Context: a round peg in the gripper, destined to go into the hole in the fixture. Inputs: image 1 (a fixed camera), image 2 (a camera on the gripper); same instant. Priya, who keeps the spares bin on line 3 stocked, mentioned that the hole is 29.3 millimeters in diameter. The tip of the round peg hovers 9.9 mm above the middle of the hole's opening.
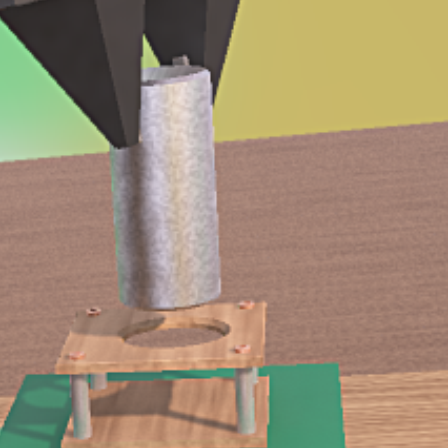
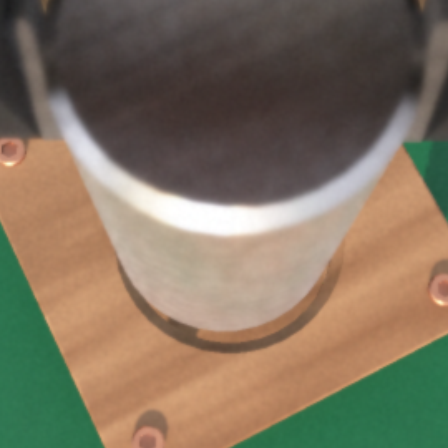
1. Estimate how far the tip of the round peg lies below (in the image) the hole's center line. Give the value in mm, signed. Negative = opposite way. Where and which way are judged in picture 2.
0.2
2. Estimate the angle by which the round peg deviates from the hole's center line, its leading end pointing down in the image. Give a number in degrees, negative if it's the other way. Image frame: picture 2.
0
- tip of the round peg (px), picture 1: (169, 299)
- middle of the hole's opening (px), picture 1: (173, 331)
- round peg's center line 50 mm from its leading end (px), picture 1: (159, 125)
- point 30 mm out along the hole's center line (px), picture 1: (167, 229)
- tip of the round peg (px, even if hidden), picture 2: (223, 223)
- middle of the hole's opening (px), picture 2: (229, 237)
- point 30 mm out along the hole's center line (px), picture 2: (234, 184)
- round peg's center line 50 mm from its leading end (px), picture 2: (230, 99)
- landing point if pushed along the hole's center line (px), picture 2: (222, 238)
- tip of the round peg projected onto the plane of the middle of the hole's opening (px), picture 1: (171, 332)
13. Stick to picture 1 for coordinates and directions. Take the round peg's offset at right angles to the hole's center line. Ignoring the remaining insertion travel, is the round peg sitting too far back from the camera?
No.
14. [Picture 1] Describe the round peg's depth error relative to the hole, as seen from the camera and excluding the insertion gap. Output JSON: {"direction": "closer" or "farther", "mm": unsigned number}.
{"direction": "closer", "mm": 0.9}
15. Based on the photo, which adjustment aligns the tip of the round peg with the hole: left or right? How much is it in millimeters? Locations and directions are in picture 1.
right, 0.4 mm
